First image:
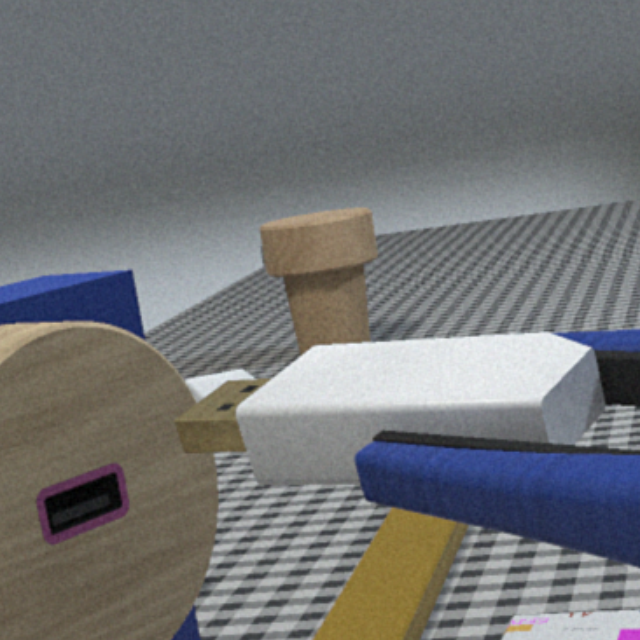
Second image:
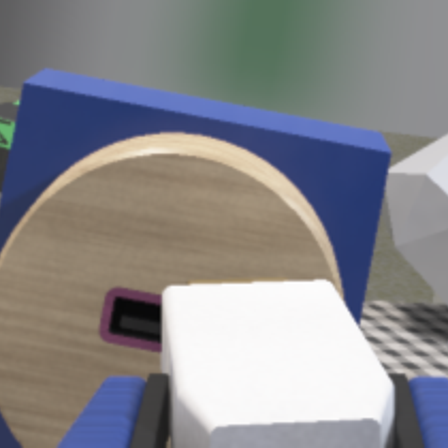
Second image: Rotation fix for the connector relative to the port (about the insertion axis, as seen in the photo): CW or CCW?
CW

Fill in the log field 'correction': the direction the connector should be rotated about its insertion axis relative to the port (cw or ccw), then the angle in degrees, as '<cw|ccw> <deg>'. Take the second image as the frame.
cw 11

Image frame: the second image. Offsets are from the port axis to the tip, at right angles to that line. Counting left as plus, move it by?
9.1 mm

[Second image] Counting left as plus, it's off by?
-9.1 mm

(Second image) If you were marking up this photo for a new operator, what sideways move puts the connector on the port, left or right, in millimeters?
Left, 9.1 mm

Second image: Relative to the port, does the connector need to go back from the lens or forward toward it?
Back from the lens, 9.2 mm.

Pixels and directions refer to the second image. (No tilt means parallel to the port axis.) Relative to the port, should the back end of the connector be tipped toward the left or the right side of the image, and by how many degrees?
Toward the left side, 7 degrees
